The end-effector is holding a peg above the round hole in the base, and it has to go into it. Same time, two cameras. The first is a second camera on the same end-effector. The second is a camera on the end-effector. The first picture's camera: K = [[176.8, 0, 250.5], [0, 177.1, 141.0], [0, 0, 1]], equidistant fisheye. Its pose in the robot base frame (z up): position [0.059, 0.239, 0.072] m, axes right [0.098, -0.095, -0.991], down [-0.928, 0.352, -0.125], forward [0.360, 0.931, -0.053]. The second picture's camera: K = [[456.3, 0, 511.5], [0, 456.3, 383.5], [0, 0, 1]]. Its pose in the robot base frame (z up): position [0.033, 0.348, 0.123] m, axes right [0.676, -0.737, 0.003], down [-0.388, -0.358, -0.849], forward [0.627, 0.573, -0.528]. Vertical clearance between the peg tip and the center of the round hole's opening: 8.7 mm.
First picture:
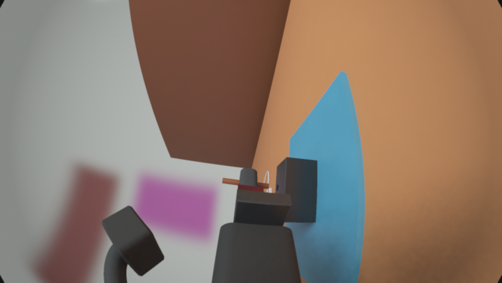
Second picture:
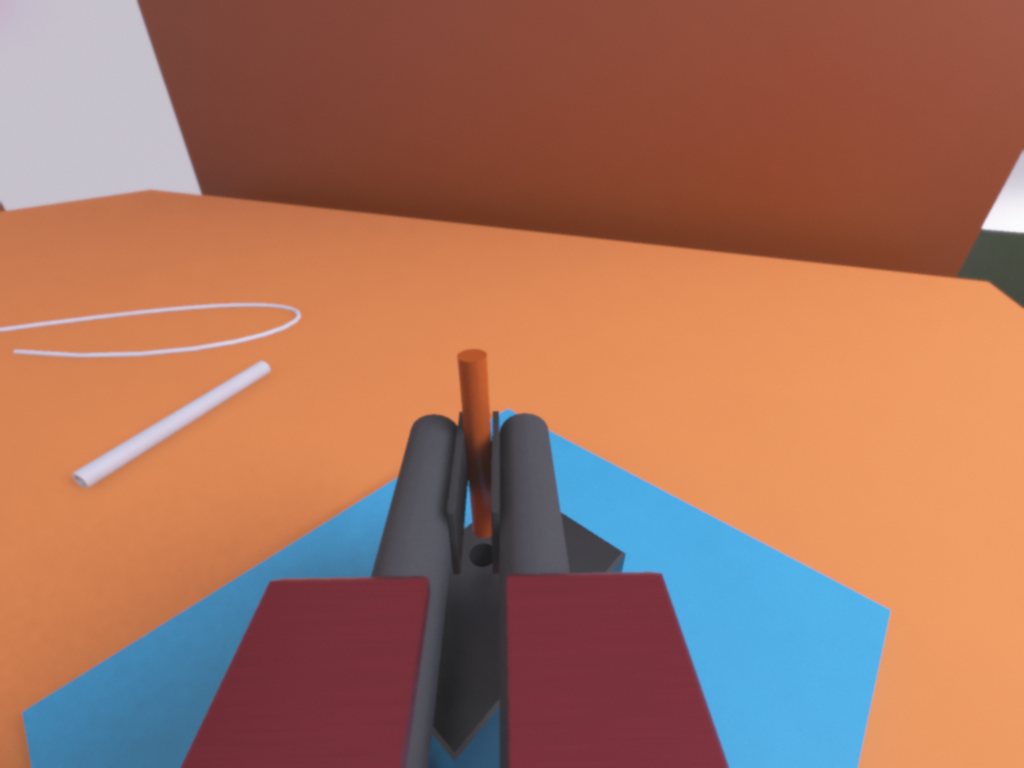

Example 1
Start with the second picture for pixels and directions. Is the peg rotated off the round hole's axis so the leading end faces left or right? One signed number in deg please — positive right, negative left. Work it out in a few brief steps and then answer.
Leading end at (484, 528)
30 mm back along its center line: (476, 414)
If it were straight, that would be at (479, 419)
The difference has a component of 3.4 px left
At about 5.34 px/mm, that's 3.4 / 5.34 = 0.6 mm
Its back end leans asin(0.6 / 30) = 1° that way, so its leading end points right
So: 1
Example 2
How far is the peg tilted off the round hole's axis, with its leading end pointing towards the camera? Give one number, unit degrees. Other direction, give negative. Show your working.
Leading end at (484, 528)
30 mm back along its center line: (476, 414)
If it were straight, that would be at (479, 419)
The difference has a component of 4.9 px away from the camera
At about 3.13 px/mm, that's 4.9 / 3.13 = 1.6 mm
Its back end leans asin(1.6 / 30) = 3° that way, so its leading end points towards the camera
So: 3
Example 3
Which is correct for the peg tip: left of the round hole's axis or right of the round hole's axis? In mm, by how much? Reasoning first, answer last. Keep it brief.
Leading end at (484, 528), round hole at (482, 554)
Gap along the axis ≈ 8.7 mm
Pushed straight in, it lands at (485, 554)
Its miss has a component of 2.8 px right
Scale that way ≈ 4.34 px/mm
Offset = 2.8 / 4.34 = 0.6 mm
So: 0.6 mm right
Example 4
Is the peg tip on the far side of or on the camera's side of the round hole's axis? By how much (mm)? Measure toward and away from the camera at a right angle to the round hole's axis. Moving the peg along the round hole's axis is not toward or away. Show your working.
The second picture: leading end at (484, 528), round hole at (482, 554)
The first picture: leading end at (268, 186), round hole at (277, 187)
Let g be the gap along the axis, d the offset away from the second picture's camera, and s the offset to the right in the second picture
s ≈ 0.6 mm
In the second picture it looks 5.4 mm out along the axis: 0.61 g + 0.79 d = 5.4
In the first picture it looks 8.4 mm out along the axis: 0.97 g + 0.19 d - 0.13 s = 8.4
Solving: g = 8.7 mm, d = 0.1 mm
So: 0.1 mm to the far side
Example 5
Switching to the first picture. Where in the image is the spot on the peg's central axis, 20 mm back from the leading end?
(246, 183)
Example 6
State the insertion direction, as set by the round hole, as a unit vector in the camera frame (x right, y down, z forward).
[0.99, 0.13, 0.05]
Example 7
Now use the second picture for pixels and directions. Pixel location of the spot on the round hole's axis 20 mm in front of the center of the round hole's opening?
(479, 492)
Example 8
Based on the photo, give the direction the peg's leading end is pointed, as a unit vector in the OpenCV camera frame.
[0.02, 0.87, 0.48]
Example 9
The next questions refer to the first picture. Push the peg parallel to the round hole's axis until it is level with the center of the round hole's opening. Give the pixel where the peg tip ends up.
(277, 187)
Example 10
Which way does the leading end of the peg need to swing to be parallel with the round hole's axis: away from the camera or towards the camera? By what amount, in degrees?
3° away
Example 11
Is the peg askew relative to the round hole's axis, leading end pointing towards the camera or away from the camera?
Towards
